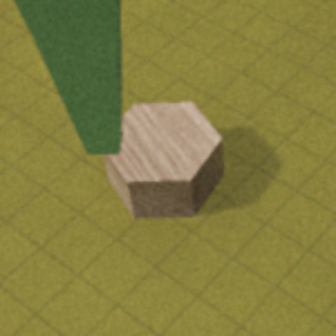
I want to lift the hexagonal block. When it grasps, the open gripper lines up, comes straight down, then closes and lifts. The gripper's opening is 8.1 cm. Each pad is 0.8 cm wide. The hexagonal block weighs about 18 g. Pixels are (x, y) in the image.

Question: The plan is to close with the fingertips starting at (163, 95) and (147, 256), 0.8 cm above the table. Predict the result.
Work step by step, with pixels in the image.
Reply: Way in: clear.
The fingers overlap it by 1.4 cm from their tips.
Width at the pads: 3.9 cm
Once gripped, the pads press on it head-on.
Weight: about 18 g
Center of mass: (163, 159), 0.3 cm horizontally from the middle of where it's gripped
The pads can hold that.
Answer: It's held firmly, and lifts cleanly.
